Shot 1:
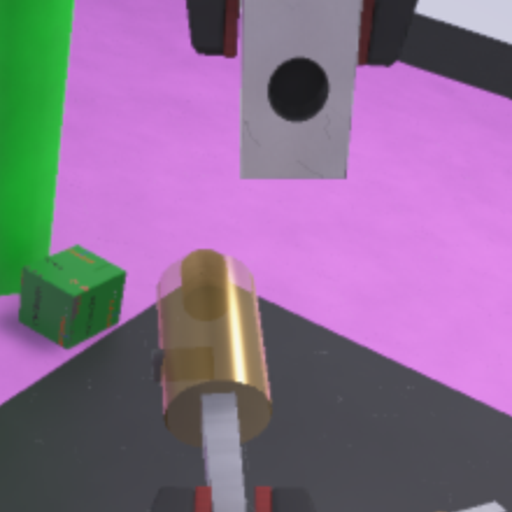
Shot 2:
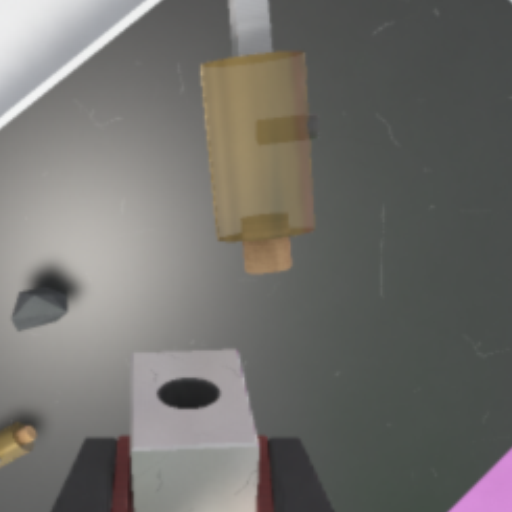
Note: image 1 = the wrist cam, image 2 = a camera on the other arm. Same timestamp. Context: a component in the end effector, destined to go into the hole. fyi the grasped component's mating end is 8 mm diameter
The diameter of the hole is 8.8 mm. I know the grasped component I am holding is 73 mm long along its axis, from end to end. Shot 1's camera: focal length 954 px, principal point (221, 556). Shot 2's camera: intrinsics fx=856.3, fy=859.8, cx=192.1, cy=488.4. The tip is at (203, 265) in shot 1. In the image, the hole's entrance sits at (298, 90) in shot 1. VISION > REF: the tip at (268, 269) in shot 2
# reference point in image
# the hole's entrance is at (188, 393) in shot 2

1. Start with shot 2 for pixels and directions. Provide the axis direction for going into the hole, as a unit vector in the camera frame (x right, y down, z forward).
[0.01, 0.81, 0.59]
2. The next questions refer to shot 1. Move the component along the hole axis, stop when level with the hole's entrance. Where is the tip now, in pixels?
(205, 240)
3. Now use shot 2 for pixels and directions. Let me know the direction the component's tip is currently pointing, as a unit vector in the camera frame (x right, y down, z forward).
[0.11, 0.92, 0.37]
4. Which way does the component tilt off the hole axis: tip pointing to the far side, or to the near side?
Near side
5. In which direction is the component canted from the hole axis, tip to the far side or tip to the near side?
Near side
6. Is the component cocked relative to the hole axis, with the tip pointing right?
Yes
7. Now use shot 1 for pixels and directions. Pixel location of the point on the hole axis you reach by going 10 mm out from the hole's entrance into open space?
(301, 114)
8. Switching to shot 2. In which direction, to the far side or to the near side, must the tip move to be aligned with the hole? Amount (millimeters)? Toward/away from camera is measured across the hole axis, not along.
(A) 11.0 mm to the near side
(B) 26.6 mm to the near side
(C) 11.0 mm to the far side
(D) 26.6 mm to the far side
B
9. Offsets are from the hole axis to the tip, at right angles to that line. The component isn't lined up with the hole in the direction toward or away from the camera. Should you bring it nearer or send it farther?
Nearer
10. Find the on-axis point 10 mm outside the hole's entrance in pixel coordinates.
(187, 333)
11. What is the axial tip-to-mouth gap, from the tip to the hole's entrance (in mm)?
9.1
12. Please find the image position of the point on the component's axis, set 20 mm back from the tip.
(258, 144)
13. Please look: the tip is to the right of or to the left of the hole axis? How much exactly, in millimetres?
12.5 mm right
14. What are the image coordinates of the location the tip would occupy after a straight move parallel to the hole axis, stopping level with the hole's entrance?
(266, 319)
